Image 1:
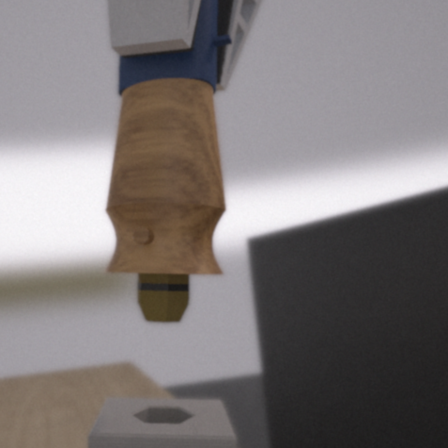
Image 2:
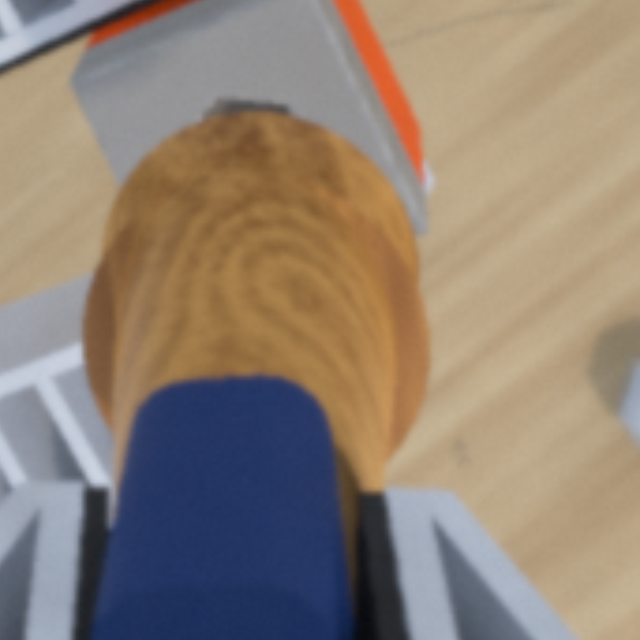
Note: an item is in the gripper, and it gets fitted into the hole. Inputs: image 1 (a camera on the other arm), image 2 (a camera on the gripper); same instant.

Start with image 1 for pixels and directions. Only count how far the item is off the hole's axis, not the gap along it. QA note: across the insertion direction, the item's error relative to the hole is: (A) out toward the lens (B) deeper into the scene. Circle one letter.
B
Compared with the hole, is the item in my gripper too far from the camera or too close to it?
It's too far from the camera.
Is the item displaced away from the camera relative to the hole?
Yes
